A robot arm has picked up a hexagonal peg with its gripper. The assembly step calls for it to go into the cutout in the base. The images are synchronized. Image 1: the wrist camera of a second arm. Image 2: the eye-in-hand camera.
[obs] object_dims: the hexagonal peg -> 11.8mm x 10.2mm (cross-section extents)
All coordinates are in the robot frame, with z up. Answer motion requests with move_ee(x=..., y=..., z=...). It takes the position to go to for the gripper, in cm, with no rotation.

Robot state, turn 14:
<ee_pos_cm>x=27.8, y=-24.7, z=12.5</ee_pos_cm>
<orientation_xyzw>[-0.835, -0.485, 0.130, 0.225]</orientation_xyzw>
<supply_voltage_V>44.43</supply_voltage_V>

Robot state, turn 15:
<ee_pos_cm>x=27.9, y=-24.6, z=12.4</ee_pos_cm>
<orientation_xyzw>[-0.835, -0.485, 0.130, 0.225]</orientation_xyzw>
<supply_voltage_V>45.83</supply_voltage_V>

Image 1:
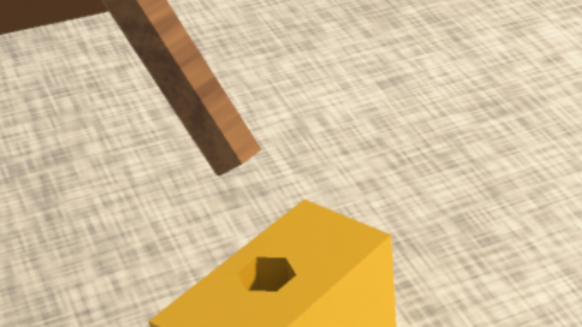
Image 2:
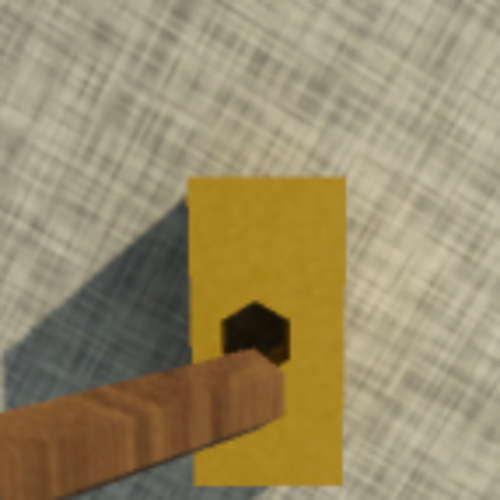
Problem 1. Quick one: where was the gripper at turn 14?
x=27.8, y=-24.7, z=12.5
